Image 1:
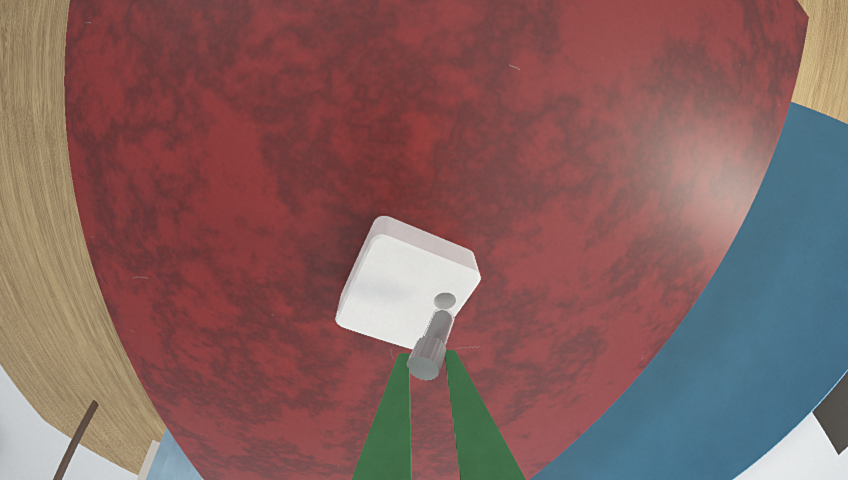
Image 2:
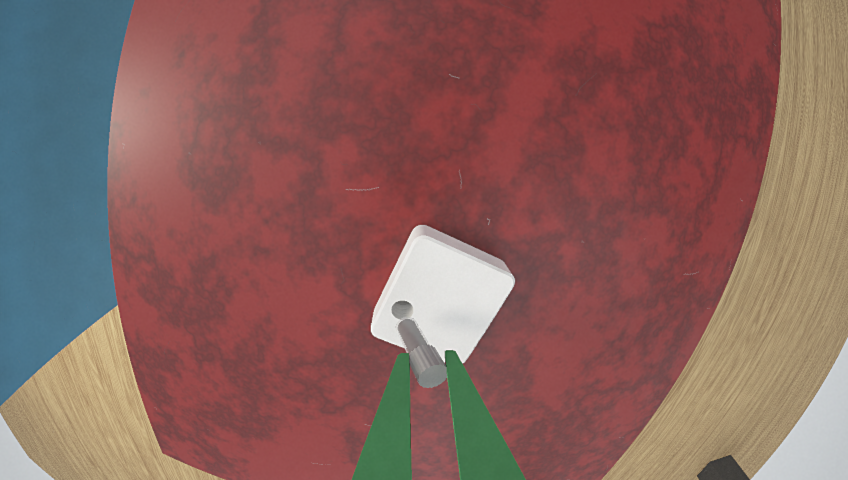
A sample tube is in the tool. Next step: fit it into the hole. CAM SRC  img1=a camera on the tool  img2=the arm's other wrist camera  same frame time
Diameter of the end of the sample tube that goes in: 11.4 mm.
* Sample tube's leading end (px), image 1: (443, 316)
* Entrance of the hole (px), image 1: (444, 301)
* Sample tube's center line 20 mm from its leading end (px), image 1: (433, 340)
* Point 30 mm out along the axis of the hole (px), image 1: (450, 341)
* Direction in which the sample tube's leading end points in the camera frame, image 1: [0.27, -0.39, 0.88]
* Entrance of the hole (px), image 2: (402, 310)
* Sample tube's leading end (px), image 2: (405, 325)
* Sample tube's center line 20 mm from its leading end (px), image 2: (418, 349)
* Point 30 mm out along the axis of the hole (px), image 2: (401, 341)
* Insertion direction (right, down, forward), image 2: [-0.04, -0.31, 0.95]
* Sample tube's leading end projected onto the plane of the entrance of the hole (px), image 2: (405, 312)
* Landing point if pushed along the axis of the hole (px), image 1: (441, 299)
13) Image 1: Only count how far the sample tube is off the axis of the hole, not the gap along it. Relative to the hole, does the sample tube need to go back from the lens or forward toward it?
Back from the lens, 1.5 mm.
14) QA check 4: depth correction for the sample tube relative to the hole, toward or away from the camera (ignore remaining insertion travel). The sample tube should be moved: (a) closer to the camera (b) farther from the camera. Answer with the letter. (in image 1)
b
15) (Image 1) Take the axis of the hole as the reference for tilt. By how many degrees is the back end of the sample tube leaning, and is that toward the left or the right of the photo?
17.3°, toward the left.
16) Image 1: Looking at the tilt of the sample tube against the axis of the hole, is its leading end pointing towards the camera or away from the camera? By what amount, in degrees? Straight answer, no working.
8.7° away
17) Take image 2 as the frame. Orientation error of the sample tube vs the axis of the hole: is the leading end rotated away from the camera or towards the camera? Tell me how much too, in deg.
5.1° towards
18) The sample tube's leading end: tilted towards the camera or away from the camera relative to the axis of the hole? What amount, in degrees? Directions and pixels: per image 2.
5.1° towards
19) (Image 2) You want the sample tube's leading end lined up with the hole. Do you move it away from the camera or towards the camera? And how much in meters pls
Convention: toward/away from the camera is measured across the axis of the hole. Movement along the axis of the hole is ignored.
0.0012 m towards
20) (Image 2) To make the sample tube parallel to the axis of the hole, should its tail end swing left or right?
Left
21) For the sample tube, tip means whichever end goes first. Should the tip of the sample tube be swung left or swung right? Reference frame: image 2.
It should be swung right.
